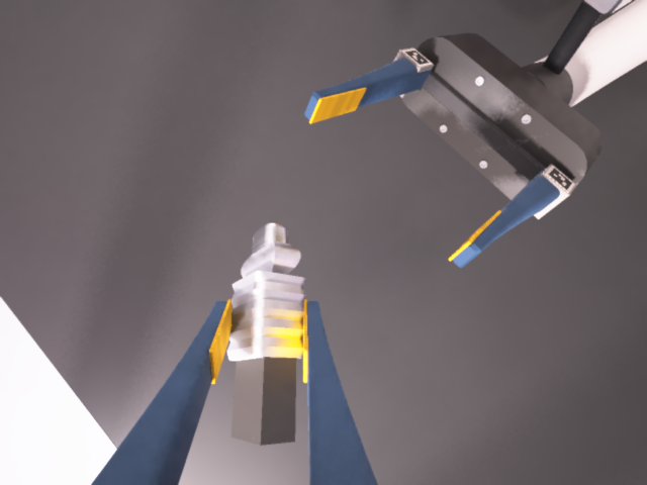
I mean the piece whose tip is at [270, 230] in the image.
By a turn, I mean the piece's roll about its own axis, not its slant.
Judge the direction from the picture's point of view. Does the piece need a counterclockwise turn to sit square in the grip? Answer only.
Yes
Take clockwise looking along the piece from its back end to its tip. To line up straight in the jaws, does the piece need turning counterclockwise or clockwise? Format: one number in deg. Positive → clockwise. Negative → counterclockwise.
-31
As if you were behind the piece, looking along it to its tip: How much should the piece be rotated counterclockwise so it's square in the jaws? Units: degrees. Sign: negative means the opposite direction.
31
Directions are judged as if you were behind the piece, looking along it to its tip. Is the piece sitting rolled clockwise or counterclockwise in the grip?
Clockwise
